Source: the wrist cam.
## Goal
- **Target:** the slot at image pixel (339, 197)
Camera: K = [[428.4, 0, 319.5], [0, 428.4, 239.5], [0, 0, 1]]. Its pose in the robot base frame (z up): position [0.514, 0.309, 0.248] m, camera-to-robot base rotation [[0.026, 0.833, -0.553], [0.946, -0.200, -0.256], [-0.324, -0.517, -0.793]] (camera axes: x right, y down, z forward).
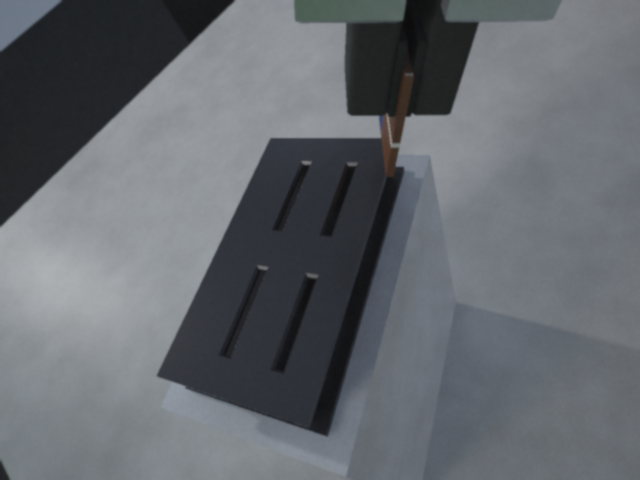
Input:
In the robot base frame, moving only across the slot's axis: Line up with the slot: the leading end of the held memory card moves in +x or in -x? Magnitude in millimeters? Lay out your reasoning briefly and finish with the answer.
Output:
Move right ≈ -17.4 mm, along [-0.19, 0.98, 0.00]
Move away from the camera ≈ -11.6 mm, along [-0.98, -0.19, 0.00]
x: -17.4 × -0.19 + -11.6 × -0.98 = 14.7 mm
Final answer: 14.7 mm +x
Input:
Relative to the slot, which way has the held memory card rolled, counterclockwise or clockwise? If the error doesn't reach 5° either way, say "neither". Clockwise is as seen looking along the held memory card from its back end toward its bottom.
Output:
Counterclockwise
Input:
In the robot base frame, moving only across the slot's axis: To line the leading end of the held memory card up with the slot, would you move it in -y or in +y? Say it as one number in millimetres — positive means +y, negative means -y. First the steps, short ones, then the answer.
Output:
Move right ≈ -17.4 mm, along [-0.19, 0.98, 0.00]
Move away from the camera ≈ -11.6 mm, along [-0.98, -0.19, 0.00]
y: -17.4 × 0.98 + -11.6 × -0.19 = -14.8 mm
Final answer: -14.8
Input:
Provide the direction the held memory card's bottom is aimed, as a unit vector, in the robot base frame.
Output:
[0.00, -0.32, -0.95]
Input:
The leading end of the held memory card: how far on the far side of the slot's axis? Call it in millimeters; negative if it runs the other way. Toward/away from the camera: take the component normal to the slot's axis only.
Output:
11.6
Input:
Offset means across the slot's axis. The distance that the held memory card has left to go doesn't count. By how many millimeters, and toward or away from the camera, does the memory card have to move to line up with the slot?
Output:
11.6 mm toward the camera.
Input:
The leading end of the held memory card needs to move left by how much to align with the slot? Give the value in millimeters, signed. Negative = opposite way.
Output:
17.4
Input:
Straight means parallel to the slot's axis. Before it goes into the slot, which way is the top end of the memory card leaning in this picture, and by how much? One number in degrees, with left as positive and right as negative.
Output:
-18°
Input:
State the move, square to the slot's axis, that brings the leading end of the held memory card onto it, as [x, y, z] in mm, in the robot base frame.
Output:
[14.6, -14.9, 0.0]
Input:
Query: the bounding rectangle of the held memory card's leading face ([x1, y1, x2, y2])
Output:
[378, 118, 393, 177]
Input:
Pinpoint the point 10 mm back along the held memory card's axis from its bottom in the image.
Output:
[390, 119]
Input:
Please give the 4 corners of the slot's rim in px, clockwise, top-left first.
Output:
[347, 164], [355, 164], [330, 234], [322, 233]
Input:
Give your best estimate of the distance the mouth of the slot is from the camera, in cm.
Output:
12.1 cm
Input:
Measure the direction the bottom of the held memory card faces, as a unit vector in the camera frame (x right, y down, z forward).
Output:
[0.00, 0.55, 0.83]
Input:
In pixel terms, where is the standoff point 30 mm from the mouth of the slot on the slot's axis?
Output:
[301, 118]
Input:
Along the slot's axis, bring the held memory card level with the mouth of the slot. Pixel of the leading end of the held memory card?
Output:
[385, 147]
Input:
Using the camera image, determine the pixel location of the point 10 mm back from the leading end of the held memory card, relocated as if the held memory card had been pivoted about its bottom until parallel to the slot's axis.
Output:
[378, 120]
